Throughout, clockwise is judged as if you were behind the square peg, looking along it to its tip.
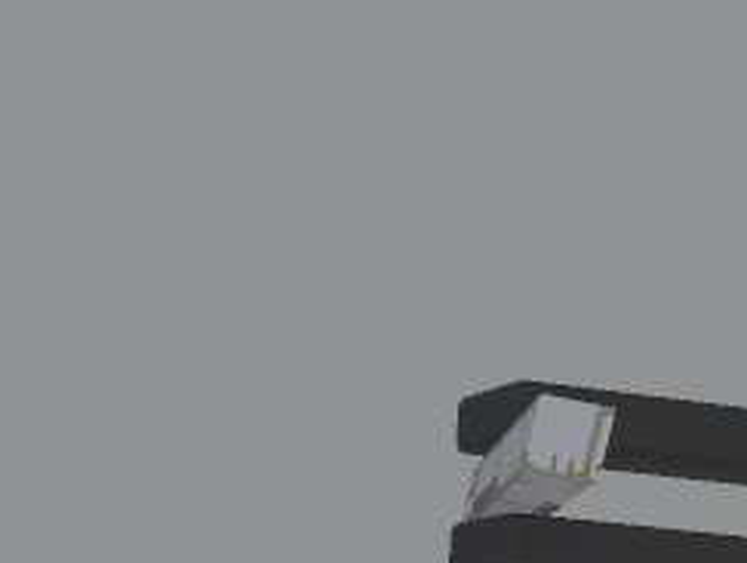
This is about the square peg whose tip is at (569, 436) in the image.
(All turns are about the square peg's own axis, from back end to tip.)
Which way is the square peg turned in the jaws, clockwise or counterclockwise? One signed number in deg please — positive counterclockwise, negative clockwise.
10

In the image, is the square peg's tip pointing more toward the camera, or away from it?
Toward

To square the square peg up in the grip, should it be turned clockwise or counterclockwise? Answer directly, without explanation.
Clockwise
